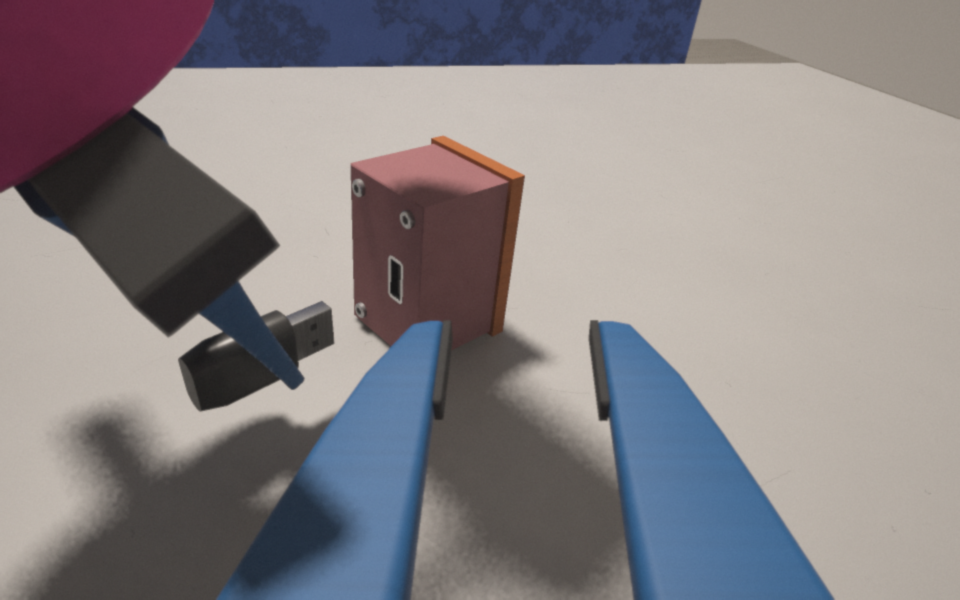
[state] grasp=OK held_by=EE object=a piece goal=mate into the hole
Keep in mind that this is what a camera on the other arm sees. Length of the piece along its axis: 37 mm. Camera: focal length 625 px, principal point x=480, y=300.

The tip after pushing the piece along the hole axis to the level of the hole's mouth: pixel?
x=408, y=290

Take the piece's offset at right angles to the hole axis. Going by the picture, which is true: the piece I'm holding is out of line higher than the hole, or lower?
lower

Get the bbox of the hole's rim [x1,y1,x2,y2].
[390, 258, 401, 301]

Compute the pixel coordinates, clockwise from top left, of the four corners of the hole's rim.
x=390, y=258, x=401, y=265, x=400, y=301, x=390, y=293

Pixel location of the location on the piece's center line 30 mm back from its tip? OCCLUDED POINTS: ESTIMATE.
x=218, y=372

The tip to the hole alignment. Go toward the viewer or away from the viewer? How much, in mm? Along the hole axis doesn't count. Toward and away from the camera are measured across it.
away, 4.4 mm

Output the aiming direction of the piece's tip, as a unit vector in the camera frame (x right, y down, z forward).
[0.72, -0.37, 0.59]

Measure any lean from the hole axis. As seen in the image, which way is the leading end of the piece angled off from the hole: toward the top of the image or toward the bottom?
top

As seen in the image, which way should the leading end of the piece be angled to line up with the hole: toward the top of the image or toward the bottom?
bottom

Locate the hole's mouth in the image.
x=395, y=280

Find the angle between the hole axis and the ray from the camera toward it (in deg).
59.5°

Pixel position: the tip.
x=328, y=322

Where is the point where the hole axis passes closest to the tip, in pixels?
x=316, y=310

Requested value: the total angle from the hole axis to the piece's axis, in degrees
2.4°
